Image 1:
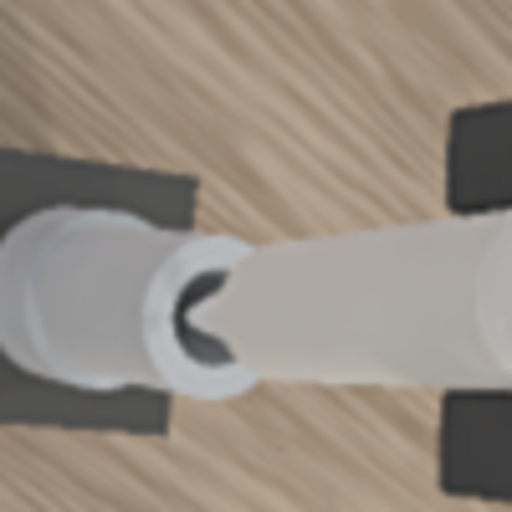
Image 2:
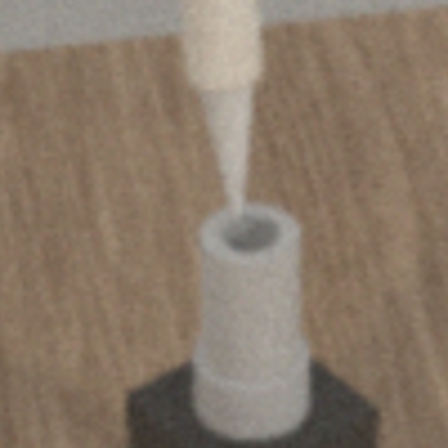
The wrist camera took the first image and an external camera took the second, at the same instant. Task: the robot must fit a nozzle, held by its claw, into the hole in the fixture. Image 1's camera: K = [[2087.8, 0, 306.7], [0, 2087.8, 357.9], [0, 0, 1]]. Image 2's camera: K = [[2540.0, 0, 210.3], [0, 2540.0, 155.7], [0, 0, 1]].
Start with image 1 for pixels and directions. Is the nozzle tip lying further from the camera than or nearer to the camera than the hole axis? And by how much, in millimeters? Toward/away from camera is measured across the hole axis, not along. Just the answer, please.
nearer, 4 mm
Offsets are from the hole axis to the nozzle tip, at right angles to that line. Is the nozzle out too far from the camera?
No
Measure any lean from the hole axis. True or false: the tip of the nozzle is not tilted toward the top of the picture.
True
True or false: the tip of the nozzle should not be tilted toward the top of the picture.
False
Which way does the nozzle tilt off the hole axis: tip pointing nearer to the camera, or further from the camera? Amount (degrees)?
further, 11°
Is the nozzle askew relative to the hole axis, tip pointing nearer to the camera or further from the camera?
further
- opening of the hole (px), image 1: (216, 318)
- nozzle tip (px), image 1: (195, 316)
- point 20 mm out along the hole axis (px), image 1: (299, 331)
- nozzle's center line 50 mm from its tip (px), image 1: (348, 308)
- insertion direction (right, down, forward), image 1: [-0.52, -0.09, 0.85]
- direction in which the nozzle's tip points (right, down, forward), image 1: [-0.36, 0.00, 0.93]
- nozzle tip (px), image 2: (236, 216)
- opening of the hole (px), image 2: (250, 233)
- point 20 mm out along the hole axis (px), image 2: (249, 154)
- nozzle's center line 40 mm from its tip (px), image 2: (221, 34)
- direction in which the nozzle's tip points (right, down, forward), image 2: [0.08, 0.90, 0.42]
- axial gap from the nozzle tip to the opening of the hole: 2 mm
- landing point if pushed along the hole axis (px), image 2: (237, 224)
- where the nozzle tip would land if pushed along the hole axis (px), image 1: (187, 315)
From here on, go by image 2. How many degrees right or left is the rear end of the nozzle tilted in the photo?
4° left.
